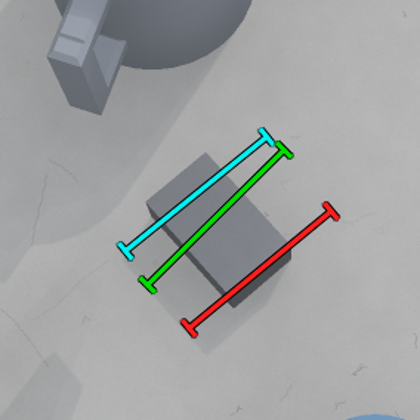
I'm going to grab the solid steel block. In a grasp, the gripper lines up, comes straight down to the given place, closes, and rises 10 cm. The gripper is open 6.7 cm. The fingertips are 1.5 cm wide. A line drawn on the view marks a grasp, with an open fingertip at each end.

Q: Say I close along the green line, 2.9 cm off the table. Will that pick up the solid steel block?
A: No
